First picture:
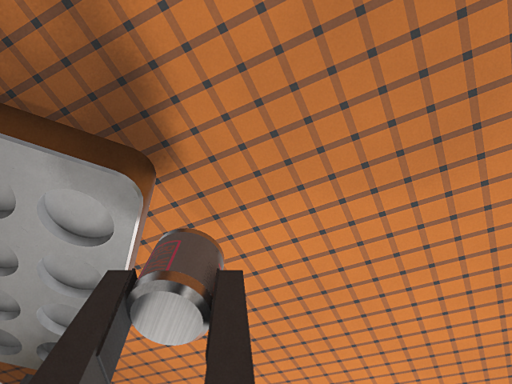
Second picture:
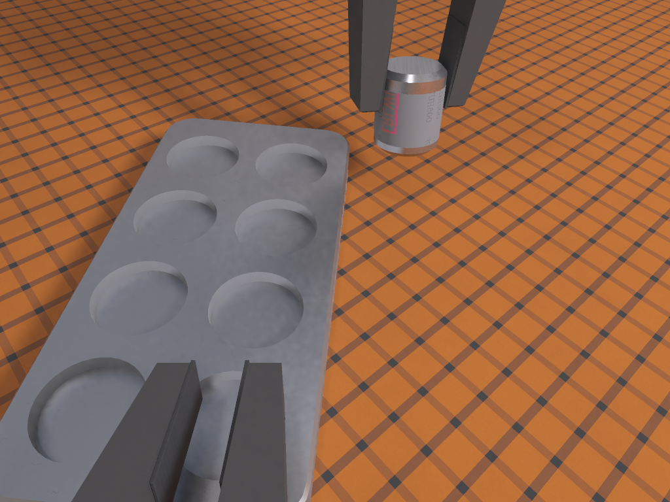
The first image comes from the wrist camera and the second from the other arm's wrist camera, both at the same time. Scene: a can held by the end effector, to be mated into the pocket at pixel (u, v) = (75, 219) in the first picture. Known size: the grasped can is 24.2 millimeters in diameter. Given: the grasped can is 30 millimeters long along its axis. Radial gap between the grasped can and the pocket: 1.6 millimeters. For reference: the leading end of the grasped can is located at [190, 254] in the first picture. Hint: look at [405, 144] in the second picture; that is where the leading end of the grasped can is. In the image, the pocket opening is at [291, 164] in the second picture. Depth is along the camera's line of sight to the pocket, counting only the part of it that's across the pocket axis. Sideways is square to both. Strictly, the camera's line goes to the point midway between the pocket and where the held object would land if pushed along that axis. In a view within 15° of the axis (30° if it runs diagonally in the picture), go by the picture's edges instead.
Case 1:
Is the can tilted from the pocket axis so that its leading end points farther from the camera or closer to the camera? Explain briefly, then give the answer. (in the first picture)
If it were straight, the can would be seen about 48° from end-on
It's seen about 39° from end-on
Its tail end leans 48 - 39 = 9° closer to the camera, so its leading end points farther from the camera
Answer: Farther

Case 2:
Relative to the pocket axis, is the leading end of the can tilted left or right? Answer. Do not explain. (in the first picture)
Right
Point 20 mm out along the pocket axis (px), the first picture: [46, 260]
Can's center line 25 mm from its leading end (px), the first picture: [171, 307]
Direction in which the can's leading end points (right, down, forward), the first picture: [0.06, -0.44, 0.89]
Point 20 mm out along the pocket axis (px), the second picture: [290, 118]
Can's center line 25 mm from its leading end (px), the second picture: [411, 78]
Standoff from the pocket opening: 7.9 mm
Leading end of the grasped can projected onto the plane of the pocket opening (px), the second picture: [402, 161]
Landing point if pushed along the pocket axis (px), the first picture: [195, 238]

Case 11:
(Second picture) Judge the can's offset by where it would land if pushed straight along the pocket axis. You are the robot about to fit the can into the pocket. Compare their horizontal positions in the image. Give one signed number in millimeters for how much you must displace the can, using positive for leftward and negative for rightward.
+42.7 mm

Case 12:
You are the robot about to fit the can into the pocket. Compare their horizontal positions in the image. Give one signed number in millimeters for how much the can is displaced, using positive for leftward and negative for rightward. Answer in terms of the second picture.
-42.7 mm

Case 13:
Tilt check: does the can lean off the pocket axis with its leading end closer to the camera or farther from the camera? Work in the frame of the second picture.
Closer

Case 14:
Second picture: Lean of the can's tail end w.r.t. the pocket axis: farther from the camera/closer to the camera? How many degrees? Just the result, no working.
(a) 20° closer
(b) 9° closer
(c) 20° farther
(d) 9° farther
d
